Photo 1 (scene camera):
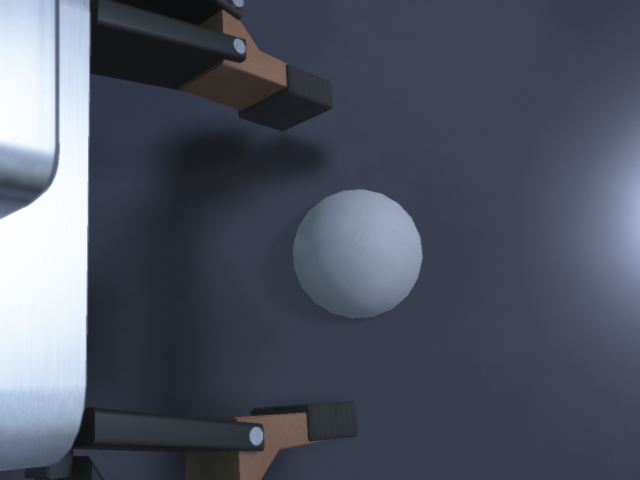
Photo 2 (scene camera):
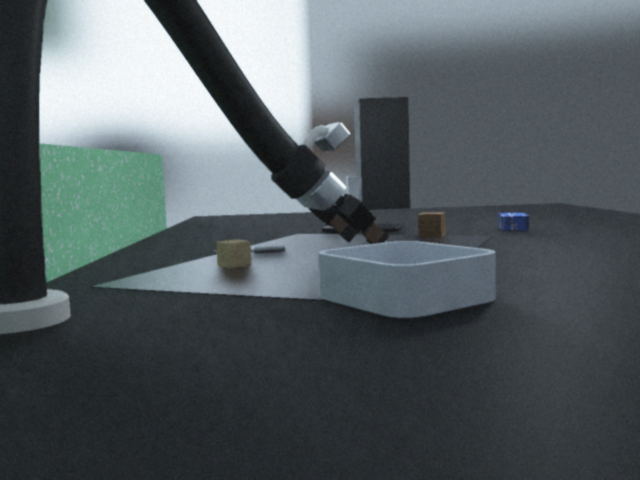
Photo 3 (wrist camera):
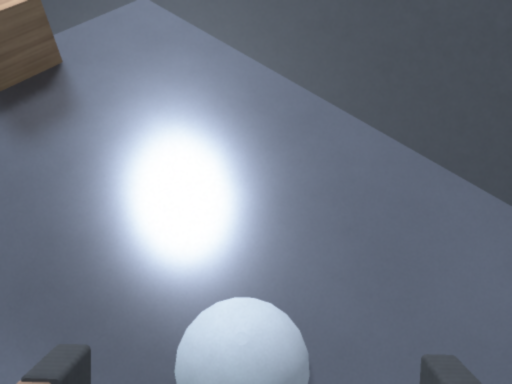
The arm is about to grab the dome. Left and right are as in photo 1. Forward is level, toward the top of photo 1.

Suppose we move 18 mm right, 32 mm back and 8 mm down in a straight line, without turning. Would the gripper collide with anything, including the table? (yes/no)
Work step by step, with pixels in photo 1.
Path of the gripper's tip: (315, 255) to (371, 357)
Height above the table: 21 mm to 13 mm
After 28 mm, a finger hits the dome at (327, 198).
Answer: yes
